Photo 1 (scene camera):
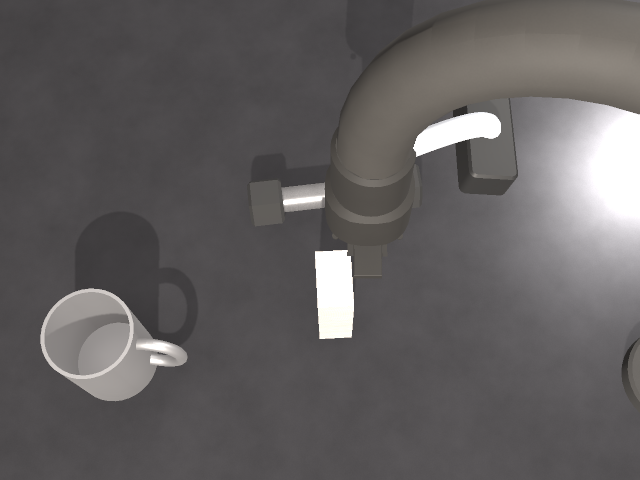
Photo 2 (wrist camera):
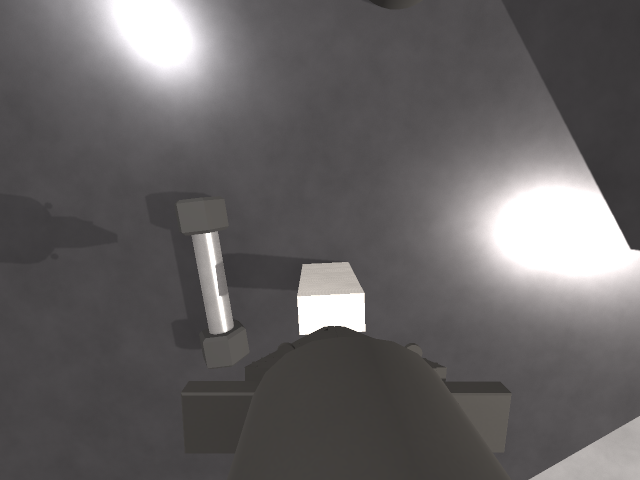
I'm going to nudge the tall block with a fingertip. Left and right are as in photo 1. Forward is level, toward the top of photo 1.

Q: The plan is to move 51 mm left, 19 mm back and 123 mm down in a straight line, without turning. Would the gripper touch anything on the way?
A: Yes.
